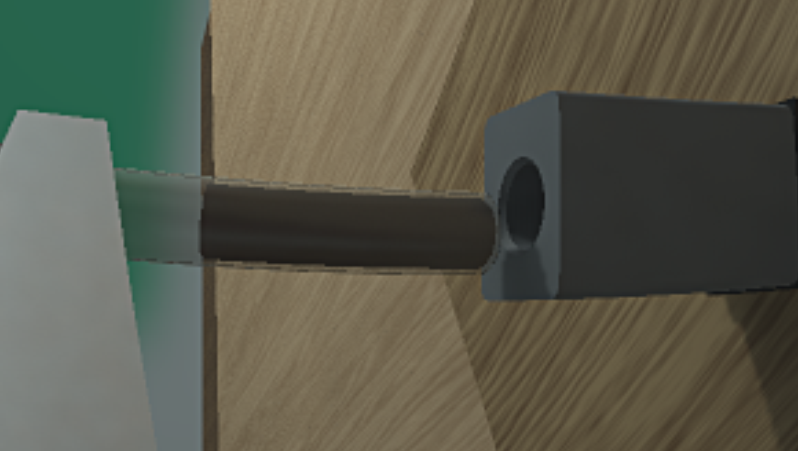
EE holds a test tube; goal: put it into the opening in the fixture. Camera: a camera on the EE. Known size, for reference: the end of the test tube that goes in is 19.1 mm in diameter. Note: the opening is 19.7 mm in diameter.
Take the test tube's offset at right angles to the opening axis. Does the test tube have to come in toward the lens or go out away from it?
in
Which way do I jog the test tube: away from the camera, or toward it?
toward
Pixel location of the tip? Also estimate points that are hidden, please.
(484, 233)
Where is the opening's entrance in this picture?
(519, 206)
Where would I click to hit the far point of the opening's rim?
(500, 206)
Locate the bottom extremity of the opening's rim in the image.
(517, 249)
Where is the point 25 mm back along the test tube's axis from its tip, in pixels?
(382, 231)
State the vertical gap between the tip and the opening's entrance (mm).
7
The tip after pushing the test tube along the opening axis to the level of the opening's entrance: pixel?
(510, 234)
